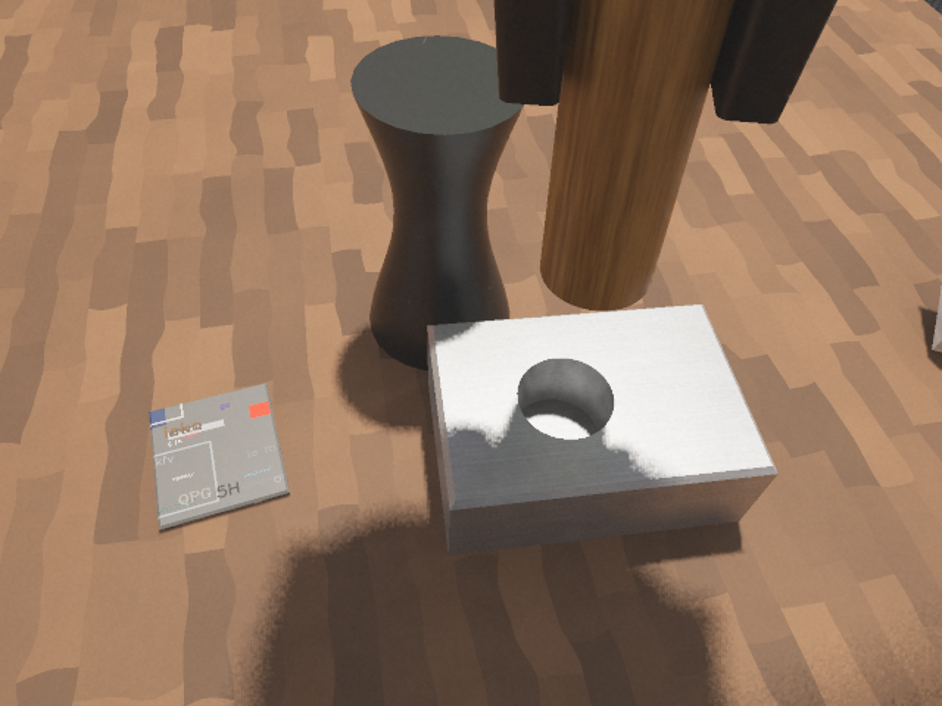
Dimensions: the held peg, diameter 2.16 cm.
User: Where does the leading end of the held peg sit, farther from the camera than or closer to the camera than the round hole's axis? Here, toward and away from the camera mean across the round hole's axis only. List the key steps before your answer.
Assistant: Lower end at x=595, y=269, round hole at x=565, y=396
Gap along the axis ≈ 38.0 mm
Pushed straight in, it lands at x=566, y=383
Its miss has a component of 13.5 px farther from the camera
Scale that way ≈ 3.47 px/mm
Offset = 13.5 / 3.47 = 3.9 mm
So: Farther
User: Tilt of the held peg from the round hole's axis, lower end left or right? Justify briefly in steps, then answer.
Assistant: Lower end at x=595, y=269
50 mm back along its center line: x=649, y=4
If it were straight, that would be at x=662, y=9
The difference has a component of 13.8 px left
At about 7.45 px/mm, that's 13.8 / 7.45 = 1.9 mm
Its rear end leans asin(1.9 / 50) = 2° that way, so its lower end points right
So: Right
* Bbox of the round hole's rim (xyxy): [517, 357, 614, 439]
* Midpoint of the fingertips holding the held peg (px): x=635, y=75
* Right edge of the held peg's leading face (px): x=651, y=281
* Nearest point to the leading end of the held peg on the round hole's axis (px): x=594, y=284
